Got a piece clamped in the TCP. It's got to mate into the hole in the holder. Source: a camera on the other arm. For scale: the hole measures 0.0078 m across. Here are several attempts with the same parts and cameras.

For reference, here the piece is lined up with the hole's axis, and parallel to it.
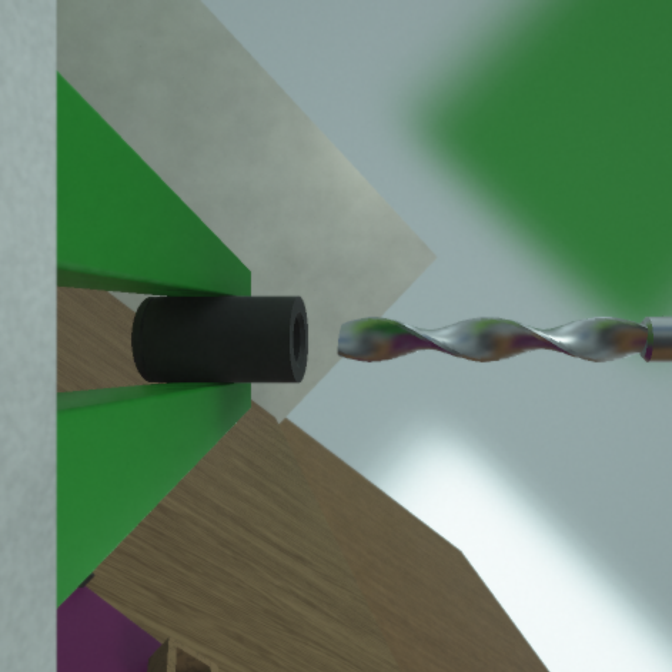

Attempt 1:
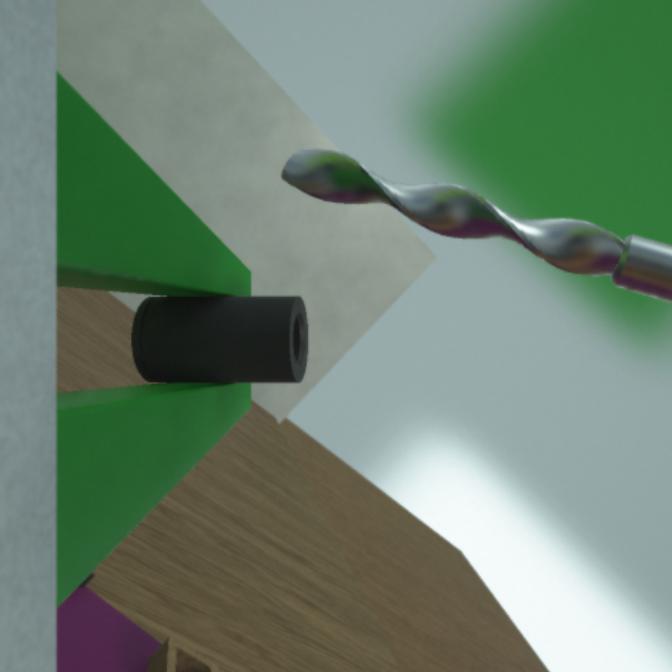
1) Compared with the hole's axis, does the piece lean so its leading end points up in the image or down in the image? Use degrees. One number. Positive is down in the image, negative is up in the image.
-17
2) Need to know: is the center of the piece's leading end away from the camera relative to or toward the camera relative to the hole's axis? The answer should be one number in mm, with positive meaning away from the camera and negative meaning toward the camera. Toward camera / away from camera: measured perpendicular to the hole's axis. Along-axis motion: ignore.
-9.7
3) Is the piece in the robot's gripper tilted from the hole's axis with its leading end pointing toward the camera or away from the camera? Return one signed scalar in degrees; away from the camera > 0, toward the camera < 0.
7
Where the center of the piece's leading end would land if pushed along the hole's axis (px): (281, 165)
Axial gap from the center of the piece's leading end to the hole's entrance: 1.7 mm

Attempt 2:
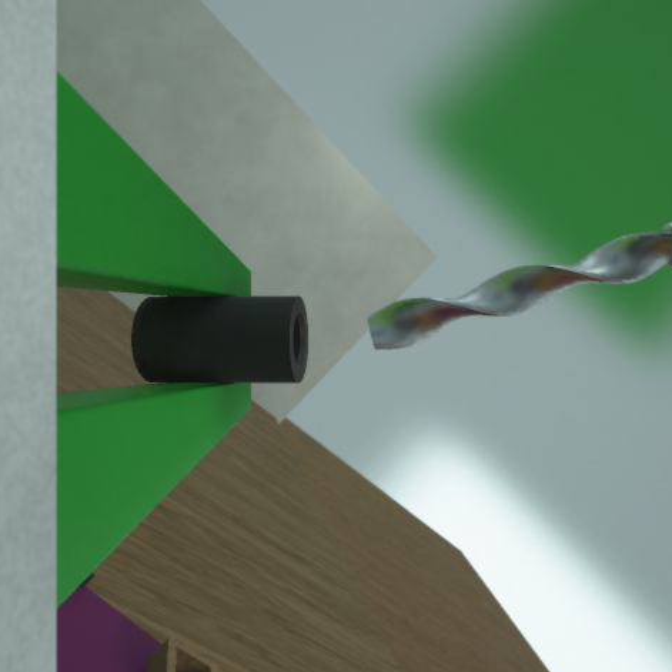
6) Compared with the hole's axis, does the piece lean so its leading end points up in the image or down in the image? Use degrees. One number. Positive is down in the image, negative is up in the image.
16
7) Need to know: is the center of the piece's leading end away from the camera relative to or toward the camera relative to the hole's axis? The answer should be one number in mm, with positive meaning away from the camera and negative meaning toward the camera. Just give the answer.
-4.8
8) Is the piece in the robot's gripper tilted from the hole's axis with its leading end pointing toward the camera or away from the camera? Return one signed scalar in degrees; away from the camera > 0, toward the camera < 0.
-4
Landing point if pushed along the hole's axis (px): (293, 333)
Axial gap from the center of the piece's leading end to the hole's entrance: 12.7 mm

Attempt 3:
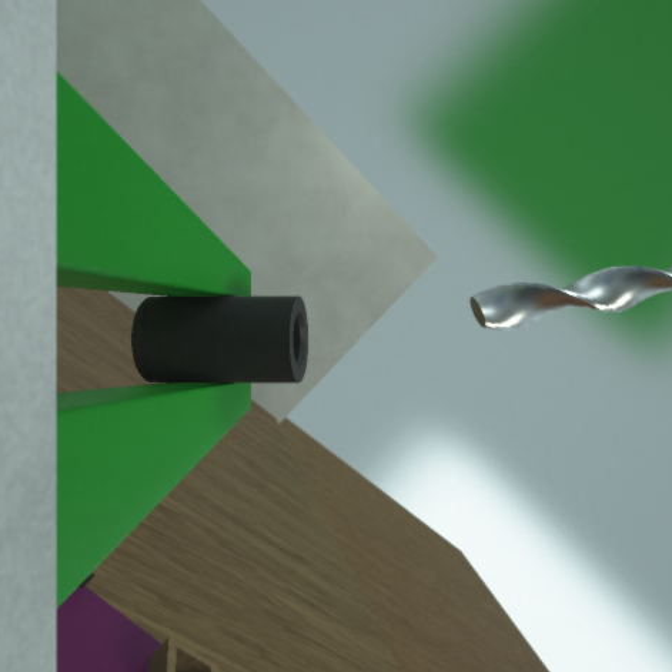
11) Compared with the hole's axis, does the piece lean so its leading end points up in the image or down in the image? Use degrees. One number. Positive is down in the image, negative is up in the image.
9
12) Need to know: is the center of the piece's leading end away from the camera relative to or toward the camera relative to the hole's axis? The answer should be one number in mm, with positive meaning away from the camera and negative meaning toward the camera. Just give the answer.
-4.3
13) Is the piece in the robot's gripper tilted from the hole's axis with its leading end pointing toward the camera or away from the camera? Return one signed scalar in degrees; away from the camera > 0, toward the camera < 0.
-16
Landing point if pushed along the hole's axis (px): (293, 312)
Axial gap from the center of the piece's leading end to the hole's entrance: 29.8 mm

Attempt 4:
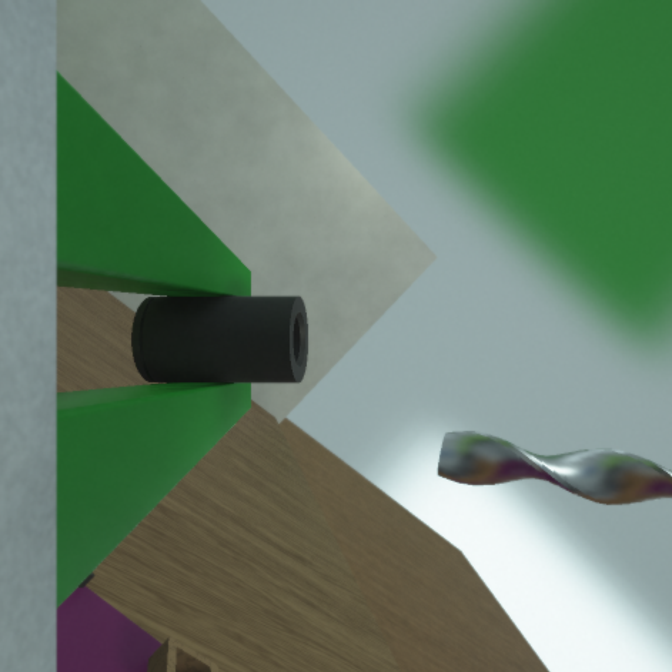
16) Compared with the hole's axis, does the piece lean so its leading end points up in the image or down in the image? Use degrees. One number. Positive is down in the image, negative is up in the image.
-7
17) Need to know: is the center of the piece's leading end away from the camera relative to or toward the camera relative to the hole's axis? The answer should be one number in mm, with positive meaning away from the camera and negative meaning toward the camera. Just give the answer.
-16.7
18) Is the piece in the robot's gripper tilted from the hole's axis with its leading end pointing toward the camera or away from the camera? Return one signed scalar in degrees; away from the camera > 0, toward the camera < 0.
6
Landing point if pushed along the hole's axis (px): (272, 452)
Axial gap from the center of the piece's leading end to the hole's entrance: 24.3 mm

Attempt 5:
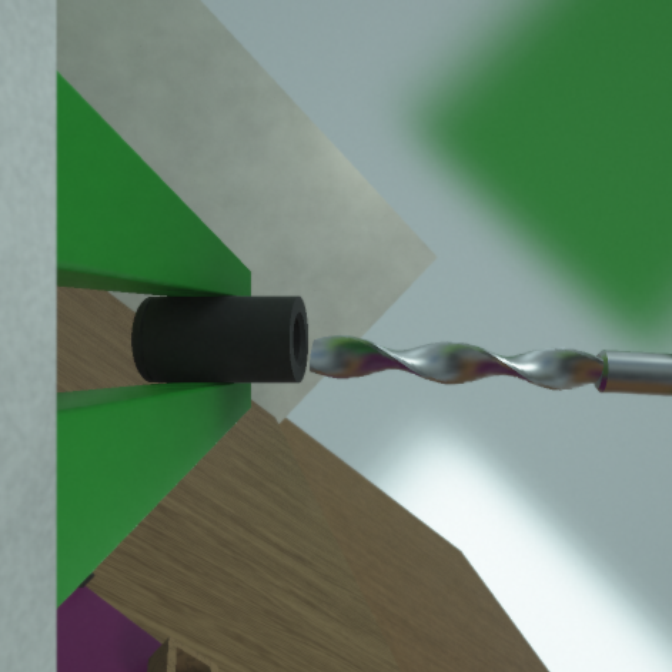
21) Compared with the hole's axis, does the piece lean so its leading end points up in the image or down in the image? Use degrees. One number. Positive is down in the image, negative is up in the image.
-3
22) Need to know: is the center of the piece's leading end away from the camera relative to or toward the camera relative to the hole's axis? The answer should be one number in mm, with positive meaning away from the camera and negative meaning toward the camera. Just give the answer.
3.6
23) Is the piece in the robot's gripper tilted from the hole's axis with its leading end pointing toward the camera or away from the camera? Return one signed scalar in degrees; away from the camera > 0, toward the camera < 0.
-5
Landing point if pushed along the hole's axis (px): (303, 355)
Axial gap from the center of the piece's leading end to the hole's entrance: 1.4 mm

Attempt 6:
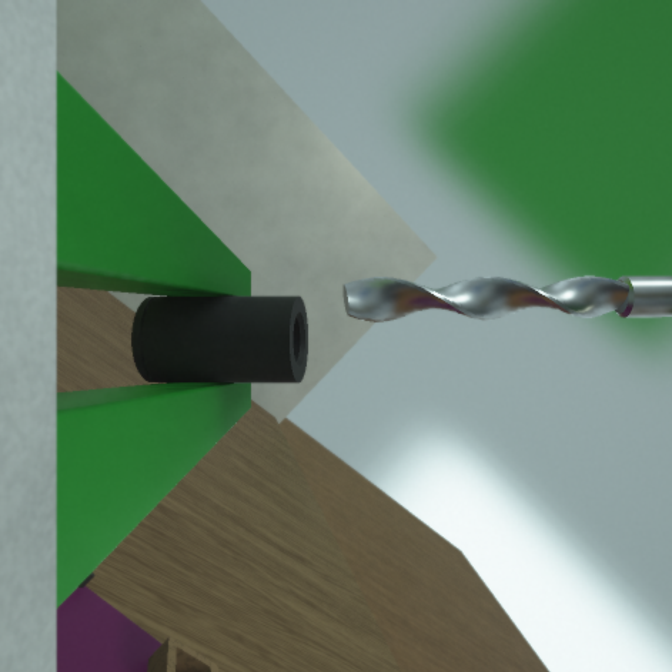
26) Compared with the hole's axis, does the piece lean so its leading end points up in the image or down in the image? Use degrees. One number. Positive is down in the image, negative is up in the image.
1
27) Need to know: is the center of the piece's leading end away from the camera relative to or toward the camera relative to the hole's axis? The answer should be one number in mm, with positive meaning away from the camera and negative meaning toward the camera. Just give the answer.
-2.1
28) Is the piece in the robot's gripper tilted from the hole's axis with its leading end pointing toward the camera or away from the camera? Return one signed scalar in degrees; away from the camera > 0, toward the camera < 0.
-17
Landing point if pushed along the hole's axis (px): (296, 300)
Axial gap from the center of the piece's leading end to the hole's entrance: 8.2 mm

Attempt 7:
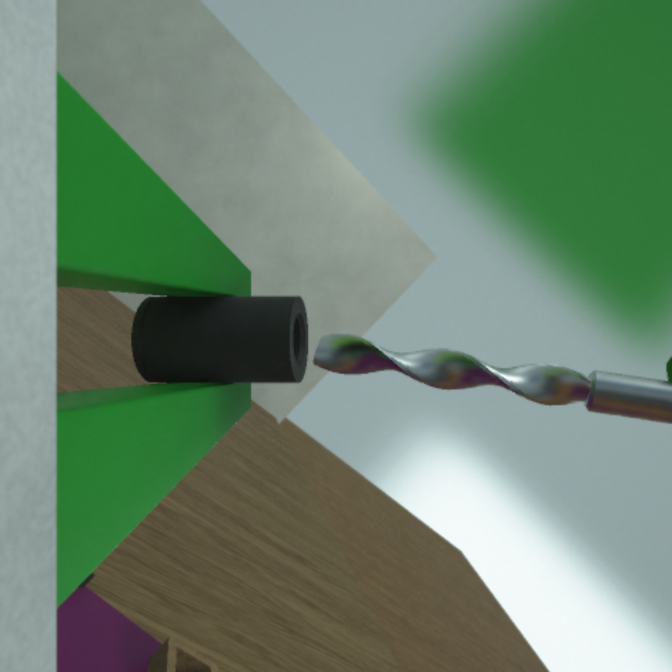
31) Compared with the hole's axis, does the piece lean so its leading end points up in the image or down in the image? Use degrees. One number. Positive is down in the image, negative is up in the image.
-8
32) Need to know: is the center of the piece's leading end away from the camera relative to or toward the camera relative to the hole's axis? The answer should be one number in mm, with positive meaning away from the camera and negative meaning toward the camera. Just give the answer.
13.6
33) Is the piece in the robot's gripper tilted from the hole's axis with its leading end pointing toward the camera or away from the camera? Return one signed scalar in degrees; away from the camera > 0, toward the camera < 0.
2
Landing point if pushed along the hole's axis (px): (315, 349)
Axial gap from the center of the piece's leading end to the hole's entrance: 0.6 mm
